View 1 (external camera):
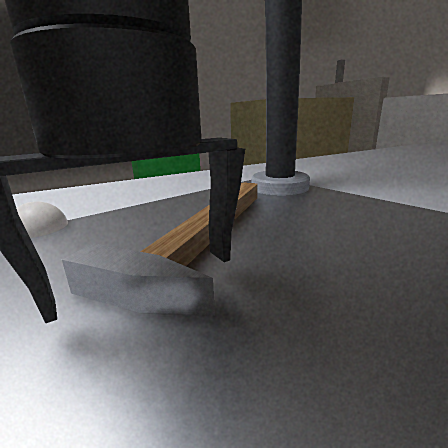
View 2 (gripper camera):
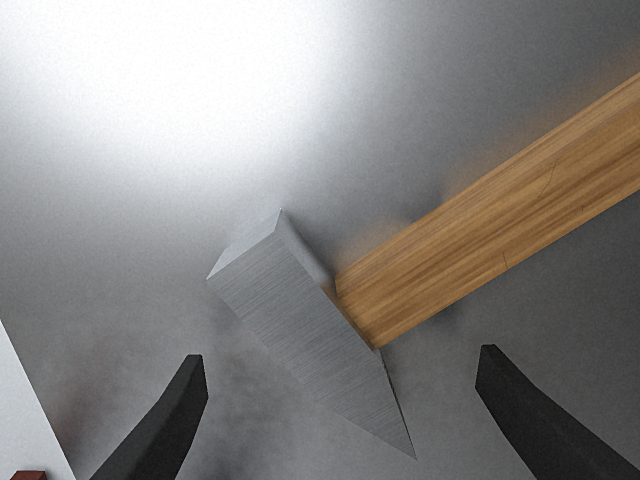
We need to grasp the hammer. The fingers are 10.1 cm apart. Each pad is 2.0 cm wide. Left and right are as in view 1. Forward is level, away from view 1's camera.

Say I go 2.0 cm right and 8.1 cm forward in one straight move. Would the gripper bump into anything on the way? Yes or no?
Yes
